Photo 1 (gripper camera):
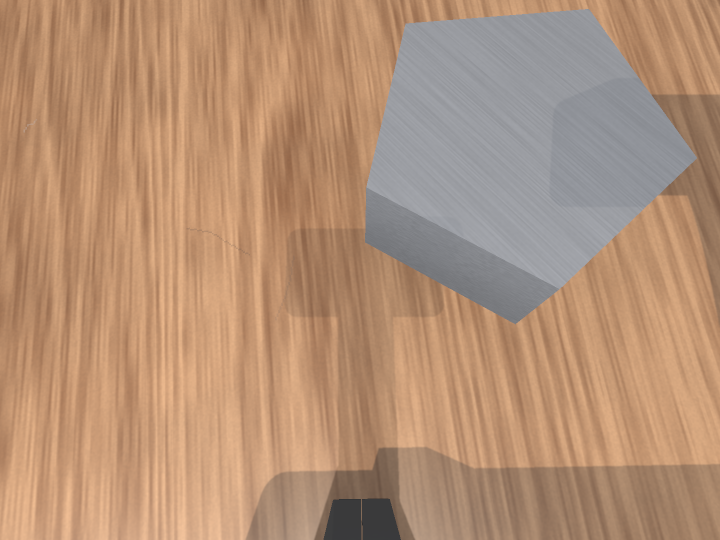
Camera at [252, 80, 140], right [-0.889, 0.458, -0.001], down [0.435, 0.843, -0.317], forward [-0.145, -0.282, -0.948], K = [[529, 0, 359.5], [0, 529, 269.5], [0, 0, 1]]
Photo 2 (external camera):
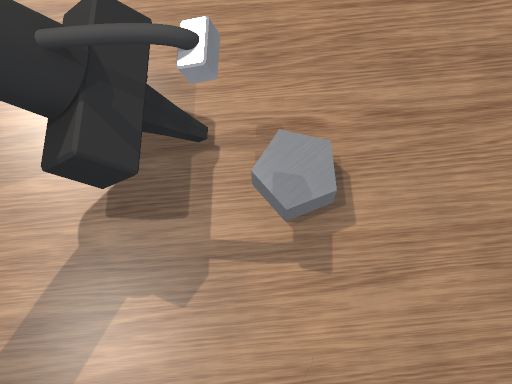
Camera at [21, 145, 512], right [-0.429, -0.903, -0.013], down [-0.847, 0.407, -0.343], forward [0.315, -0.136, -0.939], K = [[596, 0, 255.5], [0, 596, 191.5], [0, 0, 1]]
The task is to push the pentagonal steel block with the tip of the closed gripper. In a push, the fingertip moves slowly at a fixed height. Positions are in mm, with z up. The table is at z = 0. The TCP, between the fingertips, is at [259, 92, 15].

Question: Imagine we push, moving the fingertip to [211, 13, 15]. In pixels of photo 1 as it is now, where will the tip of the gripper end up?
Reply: [383, 141]

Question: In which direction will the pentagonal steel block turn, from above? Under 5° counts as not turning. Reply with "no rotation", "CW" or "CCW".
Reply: CW

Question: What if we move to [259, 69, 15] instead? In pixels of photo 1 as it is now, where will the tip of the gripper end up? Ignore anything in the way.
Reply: [315, 416]
